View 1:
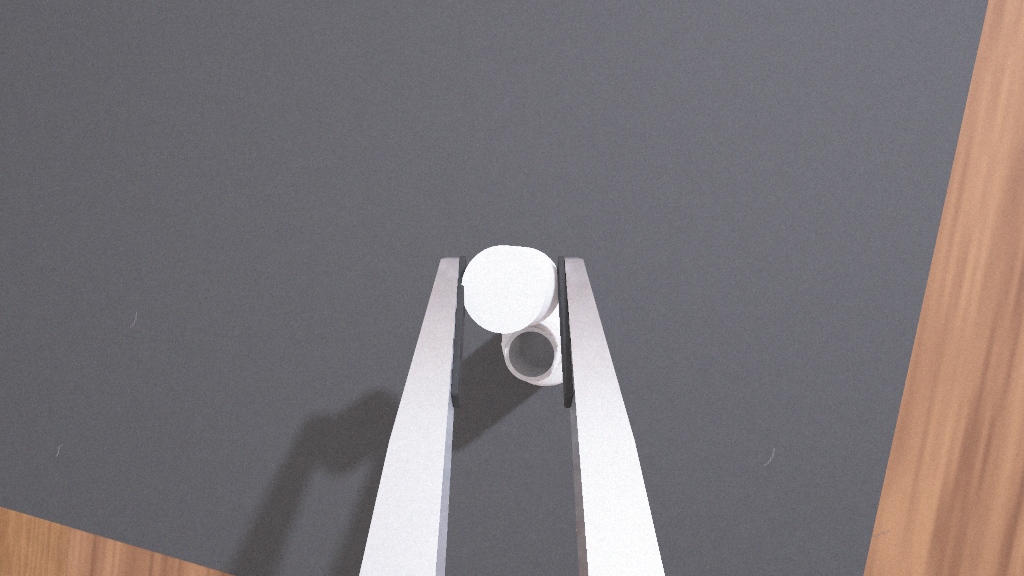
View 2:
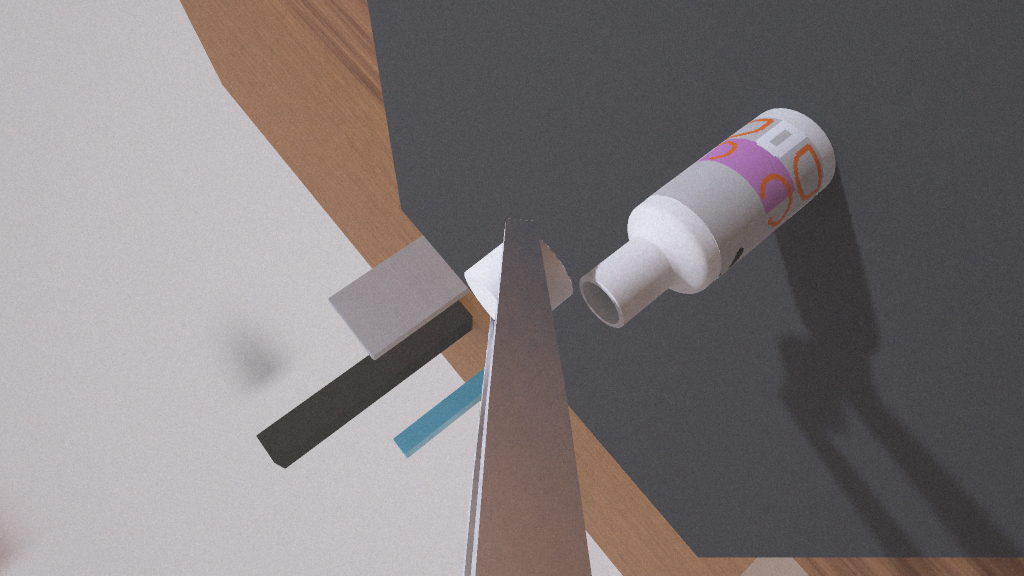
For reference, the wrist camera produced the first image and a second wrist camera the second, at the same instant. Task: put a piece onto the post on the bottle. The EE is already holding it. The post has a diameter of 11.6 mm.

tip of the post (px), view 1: [531, 354]
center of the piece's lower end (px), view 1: [523, 286]
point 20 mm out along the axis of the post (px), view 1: [512, 371]
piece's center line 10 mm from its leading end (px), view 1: [508, 288]
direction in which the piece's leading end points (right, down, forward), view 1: [0.29, -0.04, 0.96]
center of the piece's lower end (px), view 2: [546, 261]
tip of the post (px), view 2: [600, 302]
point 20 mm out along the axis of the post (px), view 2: [516, 369]
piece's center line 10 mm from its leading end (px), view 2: [506, 293]
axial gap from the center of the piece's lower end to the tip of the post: 0.9 mm
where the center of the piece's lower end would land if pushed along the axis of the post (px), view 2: [549, 259]
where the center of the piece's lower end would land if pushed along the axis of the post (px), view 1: [523, 286]
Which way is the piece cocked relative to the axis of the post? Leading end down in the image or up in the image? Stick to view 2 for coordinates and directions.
up
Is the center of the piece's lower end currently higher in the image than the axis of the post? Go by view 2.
yes
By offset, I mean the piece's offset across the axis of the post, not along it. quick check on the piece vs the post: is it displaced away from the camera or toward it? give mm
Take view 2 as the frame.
away from the camera, 6.6 mm
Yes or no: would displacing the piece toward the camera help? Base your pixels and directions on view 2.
Yes
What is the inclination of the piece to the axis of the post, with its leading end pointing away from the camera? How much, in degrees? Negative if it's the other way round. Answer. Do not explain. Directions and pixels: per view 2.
-5
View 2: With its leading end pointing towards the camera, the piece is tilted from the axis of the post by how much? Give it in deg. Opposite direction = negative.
5
